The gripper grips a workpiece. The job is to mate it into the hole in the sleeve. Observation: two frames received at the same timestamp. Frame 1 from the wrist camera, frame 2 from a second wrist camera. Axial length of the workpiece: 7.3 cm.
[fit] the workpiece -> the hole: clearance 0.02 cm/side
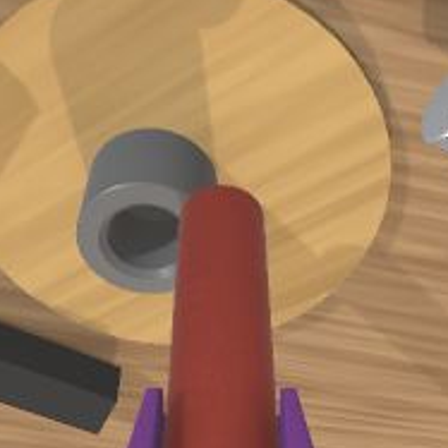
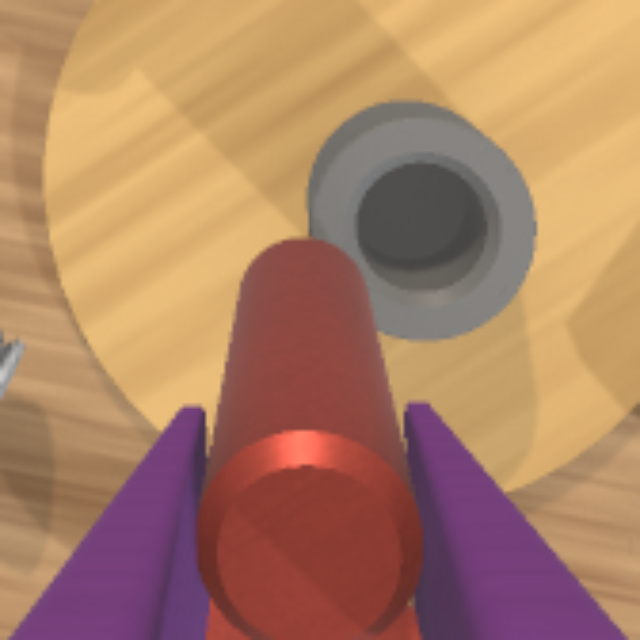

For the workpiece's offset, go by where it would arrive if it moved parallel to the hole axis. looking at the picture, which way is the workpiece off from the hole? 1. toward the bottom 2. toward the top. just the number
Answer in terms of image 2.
1
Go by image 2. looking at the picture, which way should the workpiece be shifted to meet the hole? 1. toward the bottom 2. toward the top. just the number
2
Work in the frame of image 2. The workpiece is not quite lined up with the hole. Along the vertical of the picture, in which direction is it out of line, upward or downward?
Downward
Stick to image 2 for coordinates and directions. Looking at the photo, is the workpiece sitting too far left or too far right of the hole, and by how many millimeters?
Too far left, 16.7 mm
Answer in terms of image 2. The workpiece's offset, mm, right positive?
-16.7 mm
